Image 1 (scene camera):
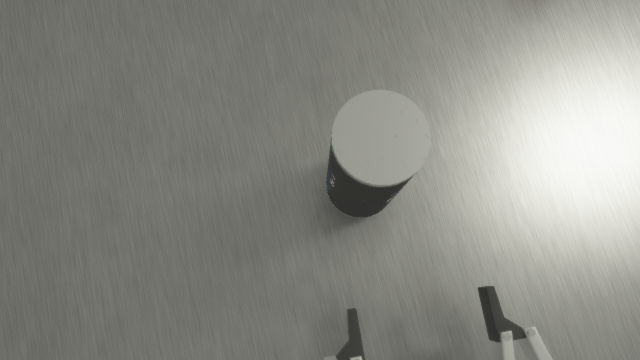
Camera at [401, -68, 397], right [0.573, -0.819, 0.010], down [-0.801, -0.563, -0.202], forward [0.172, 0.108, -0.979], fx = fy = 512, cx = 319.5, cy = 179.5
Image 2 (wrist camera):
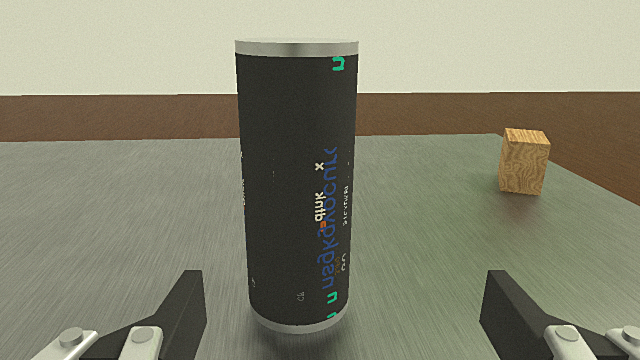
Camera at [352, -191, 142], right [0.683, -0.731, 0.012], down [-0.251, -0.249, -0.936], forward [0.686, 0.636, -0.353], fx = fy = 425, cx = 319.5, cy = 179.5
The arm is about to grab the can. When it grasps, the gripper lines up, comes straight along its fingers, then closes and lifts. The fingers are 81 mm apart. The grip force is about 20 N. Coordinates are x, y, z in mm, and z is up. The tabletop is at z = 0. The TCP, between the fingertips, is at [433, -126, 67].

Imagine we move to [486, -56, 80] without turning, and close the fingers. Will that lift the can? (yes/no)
yes

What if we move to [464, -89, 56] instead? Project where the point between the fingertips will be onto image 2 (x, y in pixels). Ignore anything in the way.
[325, 246]

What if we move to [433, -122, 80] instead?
[336, 251]

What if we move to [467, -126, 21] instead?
[398, 357]
